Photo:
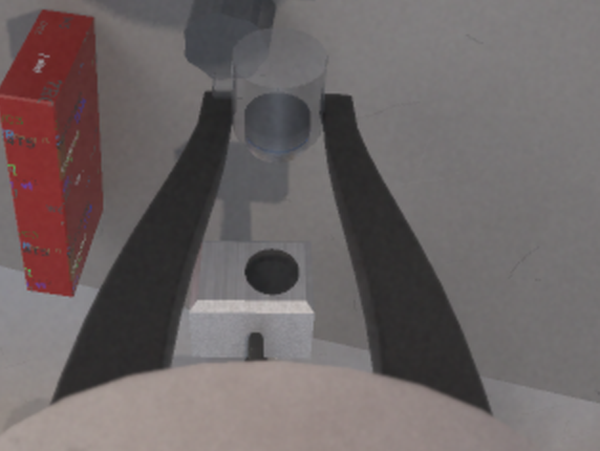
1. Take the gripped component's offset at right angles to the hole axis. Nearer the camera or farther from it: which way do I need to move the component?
Farther from it.
